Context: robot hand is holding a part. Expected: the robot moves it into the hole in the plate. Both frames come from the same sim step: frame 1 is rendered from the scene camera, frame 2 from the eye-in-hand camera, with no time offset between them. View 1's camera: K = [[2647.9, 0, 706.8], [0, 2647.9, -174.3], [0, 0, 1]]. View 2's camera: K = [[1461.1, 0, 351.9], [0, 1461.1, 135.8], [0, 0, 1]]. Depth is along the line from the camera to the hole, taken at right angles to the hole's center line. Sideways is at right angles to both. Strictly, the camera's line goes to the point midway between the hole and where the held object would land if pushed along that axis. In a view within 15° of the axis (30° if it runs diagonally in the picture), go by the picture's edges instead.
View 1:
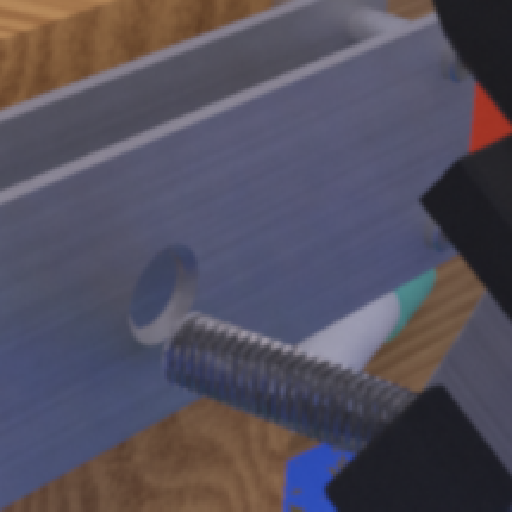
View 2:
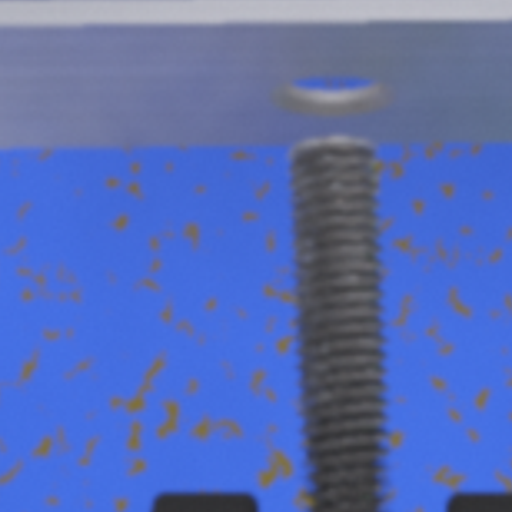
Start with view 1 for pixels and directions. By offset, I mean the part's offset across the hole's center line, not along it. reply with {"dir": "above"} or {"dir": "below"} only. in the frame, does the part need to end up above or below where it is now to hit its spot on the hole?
{"dir": "above"}
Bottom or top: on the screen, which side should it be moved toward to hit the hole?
top
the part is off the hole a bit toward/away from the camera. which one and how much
away, 2.6 mm
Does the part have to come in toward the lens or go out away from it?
in
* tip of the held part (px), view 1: (183, 347)
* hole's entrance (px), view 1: (164, 294)
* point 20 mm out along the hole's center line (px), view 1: (320, 354)
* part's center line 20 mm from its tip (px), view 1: (344, 408)
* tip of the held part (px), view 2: (332, 148)
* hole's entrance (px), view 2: (332, 97)
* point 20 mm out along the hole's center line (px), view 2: (335, 338)
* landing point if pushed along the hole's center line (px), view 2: (332, 114)
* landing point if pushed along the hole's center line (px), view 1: (161, 338)
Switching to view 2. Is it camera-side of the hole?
No.
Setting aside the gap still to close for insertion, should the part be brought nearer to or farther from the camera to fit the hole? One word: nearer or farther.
nearer
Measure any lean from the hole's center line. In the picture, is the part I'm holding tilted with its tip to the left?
Yes
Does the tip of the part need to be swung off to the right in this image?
Yes.
